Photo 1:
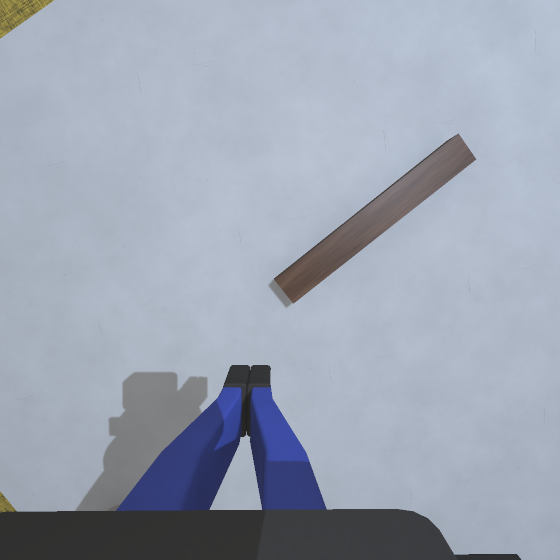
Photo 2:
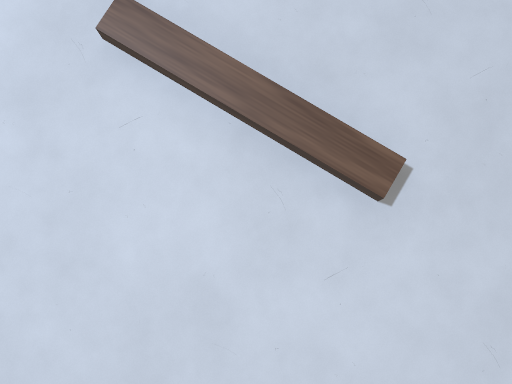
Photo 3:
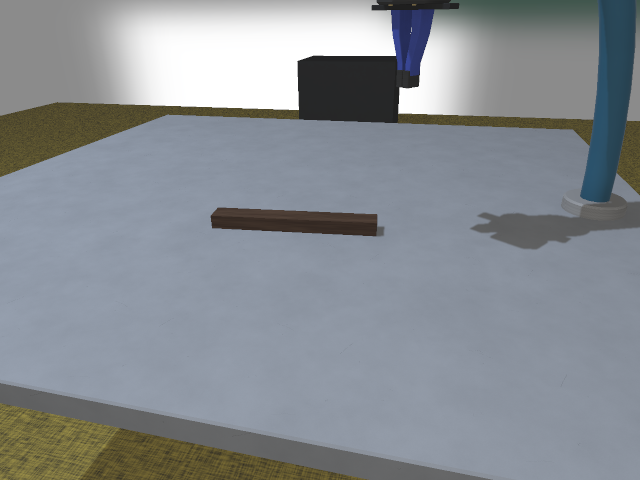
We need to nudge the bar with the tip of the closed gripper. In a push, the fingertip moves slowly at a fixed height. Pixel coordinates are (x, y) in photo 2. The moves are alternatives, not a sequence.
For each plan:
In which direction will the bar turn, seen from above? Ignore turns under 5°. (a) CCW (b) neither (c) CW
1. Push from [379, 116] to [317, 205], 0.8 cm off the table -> c
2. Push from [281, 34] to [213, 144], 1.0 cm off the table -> a
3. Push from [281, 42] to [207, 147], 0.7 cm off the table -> a
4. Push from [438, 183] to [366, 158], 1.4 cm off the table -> b
